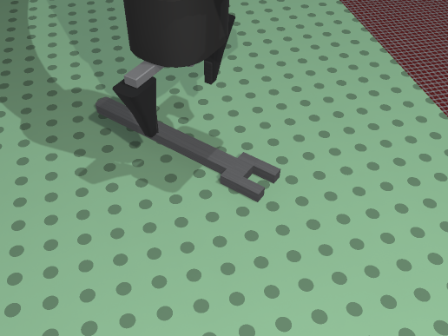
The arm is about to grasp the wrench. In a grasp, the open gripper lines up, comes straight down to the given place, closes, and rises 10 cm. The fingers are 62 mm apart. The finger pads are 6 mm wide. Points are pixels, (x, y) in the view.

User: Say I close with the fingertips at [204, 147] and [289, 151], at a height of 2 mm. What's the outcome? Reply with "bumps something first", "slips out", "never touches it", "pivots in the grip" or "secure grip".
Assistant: bumps something first
